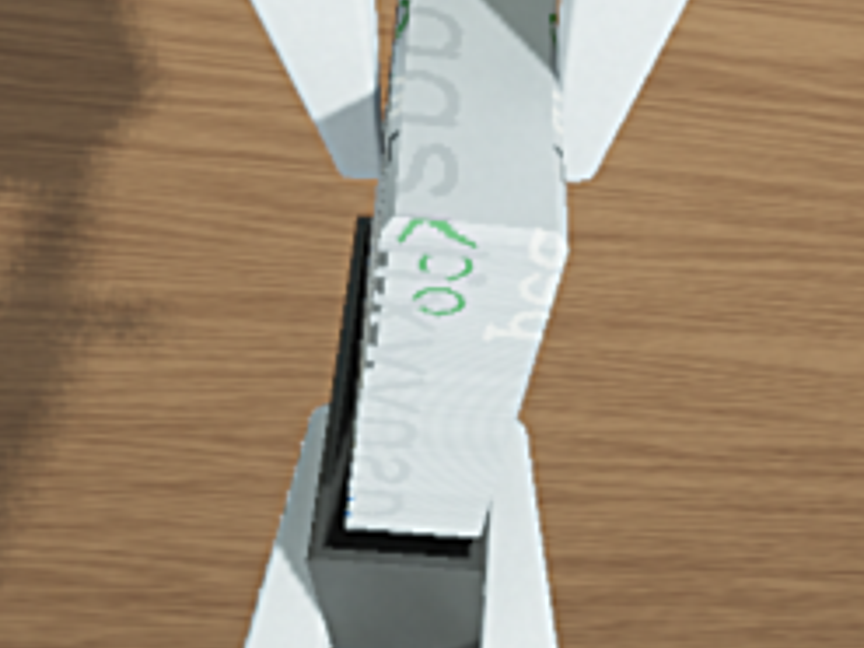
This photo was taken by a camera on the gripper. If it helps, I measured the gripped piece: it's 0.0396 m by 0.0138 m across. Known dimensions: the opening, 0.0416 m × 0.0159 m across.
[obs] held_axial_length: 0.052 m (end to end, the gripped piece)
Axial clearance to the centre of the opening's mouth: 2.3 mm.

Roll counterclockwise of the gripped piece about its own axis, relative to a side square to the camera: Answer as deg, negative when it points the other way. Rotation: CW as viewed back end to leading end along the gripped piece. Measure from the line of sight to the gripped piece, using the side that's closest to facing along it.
6
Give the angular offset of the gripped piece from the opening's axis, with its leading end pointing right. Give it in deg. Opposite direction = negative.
-7
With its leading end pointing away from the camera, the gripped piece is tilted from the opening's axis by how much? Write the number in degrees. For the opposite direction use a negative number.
-4
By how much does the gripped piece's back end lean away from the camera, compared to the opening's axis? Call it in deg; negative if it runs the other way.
4
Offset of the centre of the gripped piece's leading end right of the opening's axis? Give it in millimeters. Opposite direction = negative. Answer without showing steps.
0.8
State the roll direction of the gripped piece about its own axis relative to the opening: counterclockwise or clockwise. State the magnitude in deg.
3° counterclockwise
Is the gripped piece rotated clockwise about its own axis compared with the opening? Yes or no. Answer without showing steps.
No
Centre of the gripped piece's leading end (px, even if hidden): (420, 371)
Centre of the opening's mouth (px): (414, 377)
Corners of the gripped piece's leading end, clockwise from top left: (378, 235), (475, 244), (469, 531), (355, 522)
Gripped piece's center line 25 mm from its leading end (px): (444, 240)
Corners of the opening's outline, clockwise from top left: (367, 224), (492, 232), (470, 559), (322, 548)
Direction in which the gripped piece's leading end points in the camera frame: [-0.11, 0.65, 0.76]
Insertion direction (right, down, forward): [0.01, 0.59, 0.80]
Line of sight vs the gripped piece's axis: 32°
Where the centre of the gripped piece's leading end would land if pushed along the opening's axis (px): (421, 380)
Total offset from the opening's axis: 0.9 mm
